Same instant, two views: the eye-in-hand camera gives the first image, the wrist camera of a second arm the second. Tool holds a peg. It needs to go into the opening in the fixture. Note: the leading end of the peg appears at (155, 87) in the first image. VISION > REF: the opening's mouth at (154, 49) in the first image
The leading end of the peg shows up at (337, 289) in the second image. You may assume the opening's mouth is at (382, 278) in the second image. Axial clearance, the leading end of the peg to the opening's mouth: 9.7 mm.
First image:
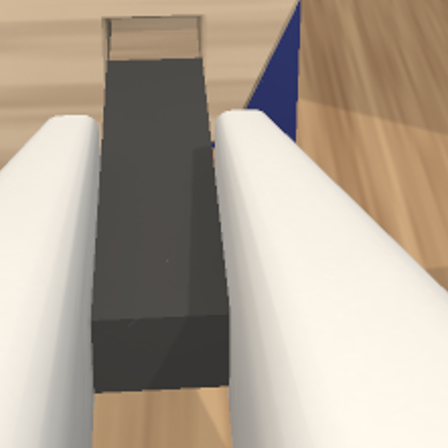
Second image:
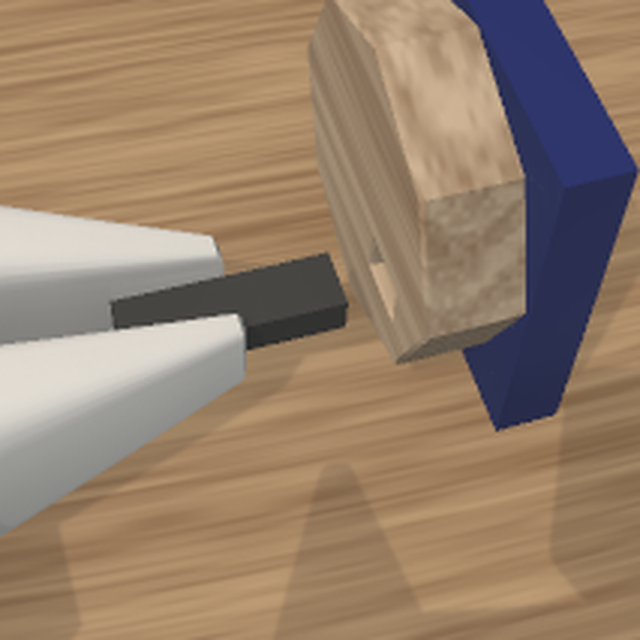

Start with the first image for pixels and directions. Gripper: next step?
It's lined up and straight, so push it straight in.
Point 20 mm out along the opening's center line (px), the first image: (155, 130)
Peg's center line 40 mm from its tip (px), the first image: (160, 311)
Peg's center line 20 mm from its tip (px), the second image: (241, 311)
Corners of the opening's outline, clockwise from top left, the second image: (373, 238), (395, 291), (391, 318), (370, 265)
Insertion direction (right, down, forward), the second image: [0.95, -0.19, 0.23]
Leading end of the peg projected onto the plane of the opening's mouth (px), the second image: (382, 279)
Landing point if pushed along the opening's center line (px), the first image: (154, 50)
